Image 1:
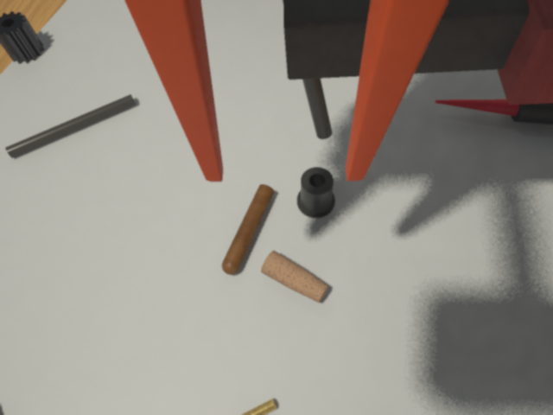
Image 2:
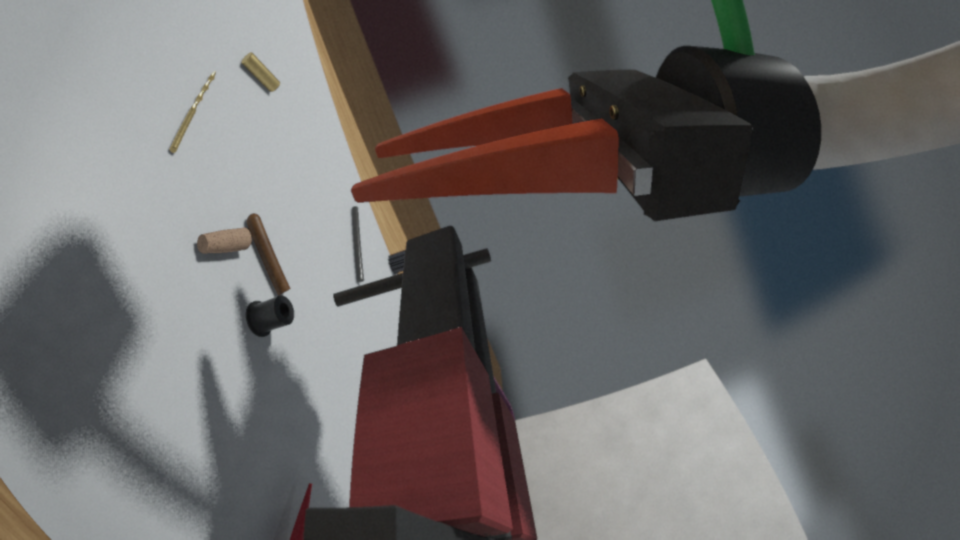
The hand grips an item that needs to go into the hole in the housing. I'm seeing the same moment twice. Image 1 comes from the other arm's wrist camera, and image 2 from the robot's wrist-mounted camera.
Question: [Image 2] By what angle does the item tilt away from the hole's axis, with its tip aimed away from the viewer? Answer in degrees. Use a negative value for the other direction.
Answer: -16
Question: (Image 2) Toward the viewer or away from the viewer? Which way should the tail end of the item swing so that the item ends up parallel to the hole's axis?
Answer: Toward
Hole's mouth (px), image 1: (317, 180)
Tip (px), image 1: (324, 133)
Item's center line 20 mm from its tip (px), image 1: (315, 94)
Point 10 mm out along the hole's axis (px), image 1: (317, 168)
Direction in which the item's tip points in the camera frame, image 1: [0.25, 0.61, 0.75]
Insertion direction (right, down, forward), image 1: [0.04, 0.47, 0.88]
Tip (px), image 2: (335, 300)
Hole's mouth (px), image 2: (285, 309)
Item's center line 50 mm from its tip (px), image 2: (439, 269)
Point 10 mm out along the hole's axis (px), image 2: (299, 304)
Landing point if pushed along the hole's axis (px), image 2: (287, 316)
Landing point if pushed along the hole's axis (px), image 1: (321, 175)
